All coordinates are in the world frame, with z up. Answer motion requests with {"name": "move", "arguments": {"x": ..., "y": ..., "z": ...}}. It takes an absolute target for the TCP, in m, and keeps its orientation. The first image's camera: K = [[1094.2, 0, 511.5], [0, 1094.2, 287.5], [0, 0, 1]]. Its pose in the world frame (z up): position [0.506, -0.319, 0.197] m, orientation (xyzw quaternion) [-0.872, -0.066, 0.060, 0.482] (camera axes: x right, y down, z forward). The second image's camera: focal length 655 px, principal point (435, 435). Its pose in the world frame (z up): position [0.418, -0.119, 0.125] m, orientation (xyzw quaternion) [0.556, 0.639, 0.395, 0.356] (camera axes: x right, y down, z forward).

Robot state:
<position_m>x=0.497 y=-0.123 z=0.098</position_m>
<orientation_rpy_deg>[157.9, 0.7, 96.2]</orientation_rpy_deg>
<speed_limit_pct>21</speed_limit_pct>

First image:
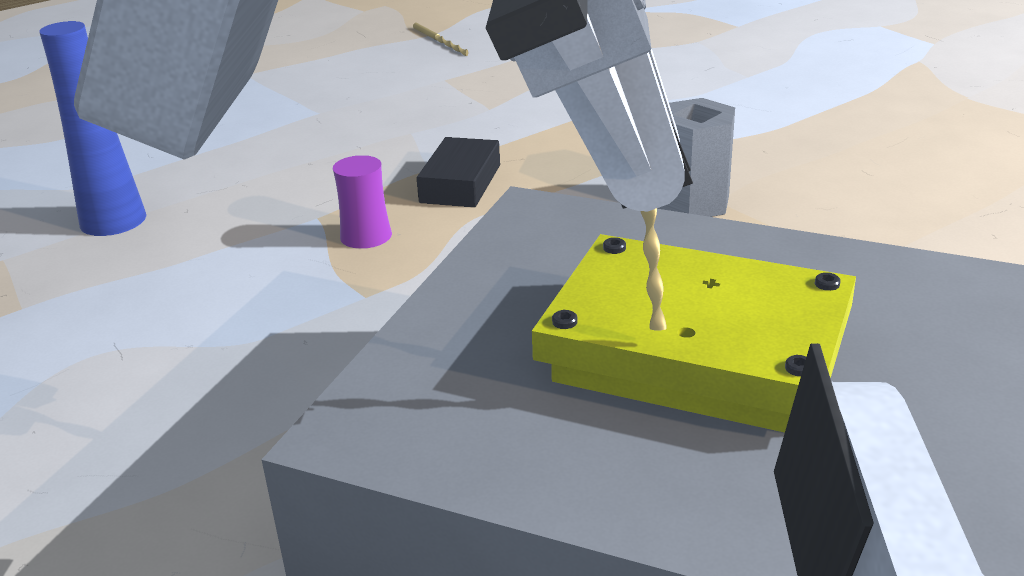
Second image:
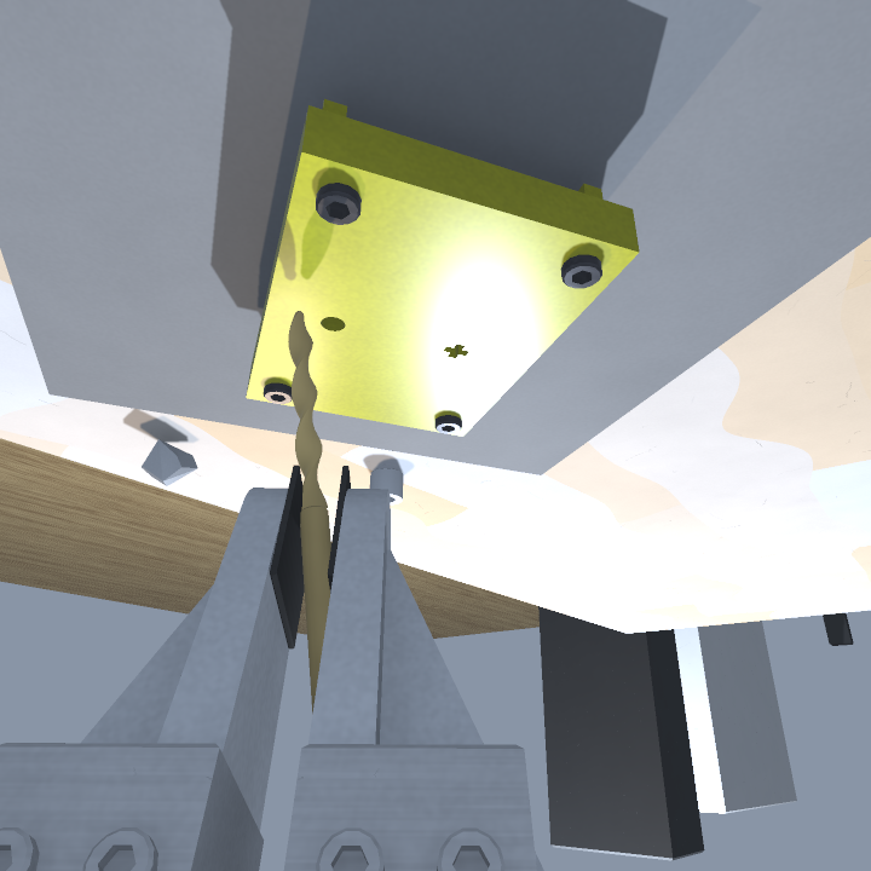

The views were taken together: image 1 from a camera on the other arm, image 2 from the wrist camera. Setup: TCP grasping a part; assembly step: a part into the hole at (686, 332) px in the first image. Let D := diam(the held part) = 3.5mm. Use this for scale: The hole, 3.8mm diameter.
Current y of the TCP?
-0.123 m

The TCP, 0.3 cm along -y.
{"name": "move", "arguments": {"x": 0.497, "y": -0.126, "z": 0.098}}
